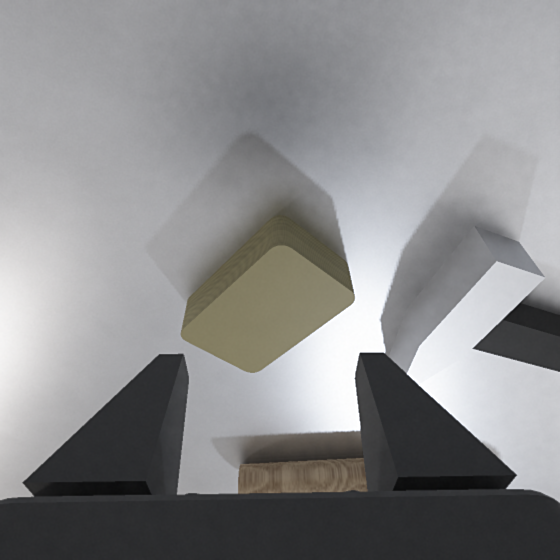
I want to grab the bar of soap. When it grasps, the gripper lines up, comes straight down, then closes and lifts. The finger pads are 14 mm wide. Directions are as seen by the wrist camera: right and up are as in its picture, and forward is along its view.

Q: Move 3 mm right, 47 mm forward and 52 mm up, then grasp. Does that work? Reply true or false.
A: false

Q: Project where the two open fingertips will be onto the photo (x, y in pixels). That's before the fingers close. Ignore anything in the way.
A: (215, 226) and (344, 225)

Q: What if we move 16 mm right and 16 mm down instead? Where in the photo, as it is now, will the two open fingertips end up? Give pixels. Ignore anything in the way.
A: (235, 413) and (404, 411)

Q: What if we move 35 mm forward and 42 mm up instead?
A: (204, 248) and (341, 247)

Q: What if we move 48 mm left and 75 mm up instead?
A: (42, 142) and (213, 142)

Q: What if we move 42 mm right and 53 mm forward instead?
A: (303, 342) and (427, 341)

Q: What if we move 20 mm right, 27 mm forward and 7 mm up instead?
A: (251, 334) and (394, 333)

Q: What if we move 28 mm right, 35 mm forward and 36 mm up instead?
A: (271, 263) and (407, 262)

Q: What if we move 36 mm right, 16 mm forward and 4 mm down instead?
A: (294, 368) and (446, 366)
